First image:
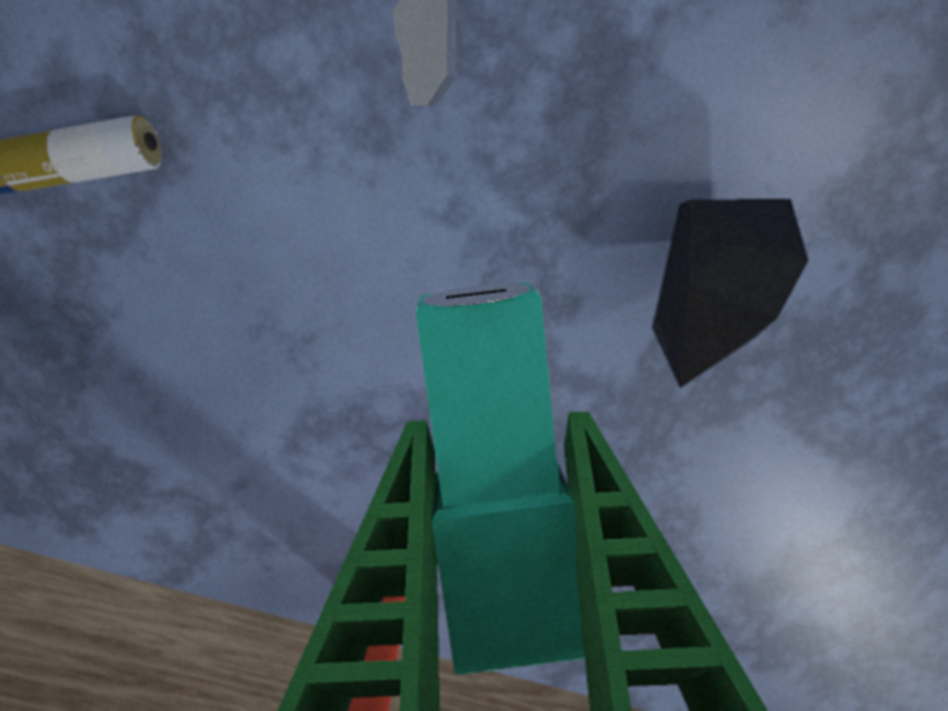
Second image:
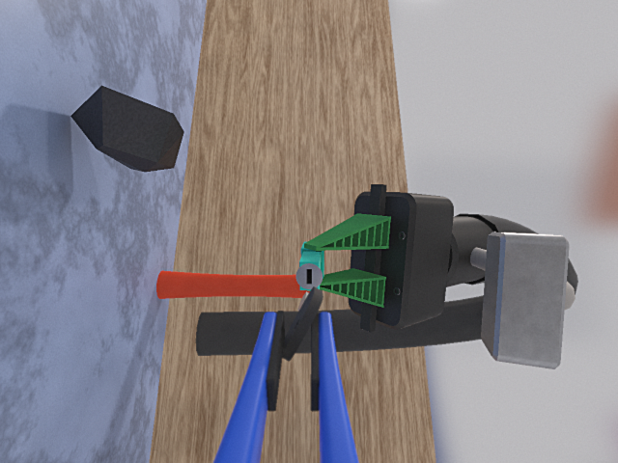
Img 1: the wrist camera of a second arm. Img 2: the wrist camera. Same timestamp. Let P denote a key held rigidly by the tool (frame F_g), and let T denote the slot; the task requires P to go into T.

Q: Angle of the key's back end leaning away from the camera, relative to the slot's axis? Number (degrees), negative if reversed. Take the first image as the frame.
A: -3

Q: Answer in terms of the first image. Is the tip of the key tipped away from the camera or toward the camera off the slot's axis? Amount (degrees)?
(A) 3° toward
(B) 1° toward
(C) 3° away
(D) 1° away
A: C

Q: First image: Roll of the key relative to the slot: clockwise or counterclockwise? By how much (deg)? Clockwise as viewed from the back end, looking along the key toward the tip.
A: Clockwise, 29°

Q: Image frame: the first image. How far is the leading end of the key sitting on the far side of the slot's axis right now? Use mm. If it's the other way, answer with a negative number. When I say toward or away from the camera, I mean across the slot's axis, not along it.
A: +1

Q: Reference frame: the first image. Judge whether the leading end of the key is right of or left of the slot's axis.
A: Left

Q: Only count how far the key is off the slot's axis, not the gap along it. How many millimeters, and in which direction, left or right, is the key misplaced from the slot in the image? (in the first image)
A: 3 mm, left

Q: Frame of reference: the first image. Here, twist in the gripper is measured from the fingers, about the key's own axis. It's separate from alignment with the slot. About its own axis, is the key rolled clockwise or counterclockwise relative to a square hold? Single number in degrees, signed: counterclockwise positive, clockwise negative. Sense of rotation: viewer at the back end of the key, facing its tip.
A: -29
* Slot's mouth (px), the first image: (476, 294)
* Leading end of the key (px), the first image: (423, 105)
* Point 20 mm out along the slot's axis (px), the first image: (455, 119)
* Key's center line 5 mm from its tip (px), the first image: (423, 57)
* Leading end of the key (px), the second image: (304, 298)
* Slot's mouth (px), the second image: (309, 276)
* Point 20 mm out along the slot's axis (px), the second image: (306, 289)
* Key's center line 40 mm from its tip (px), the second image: (301, 326)
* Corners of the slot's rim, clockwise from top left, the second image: (306, 269), (311, 269), (311, 283), (306, 283)
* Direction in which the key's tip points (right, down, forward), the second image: [0.00, -0.01, 1.00]
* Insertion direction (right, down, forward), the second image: [0.05, -0.15, 0.99]
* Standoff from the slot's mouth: 22 mm
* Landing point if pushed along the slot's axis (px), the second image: (308, 283)
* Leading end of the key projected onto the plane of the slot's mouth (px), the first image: (448, 296)
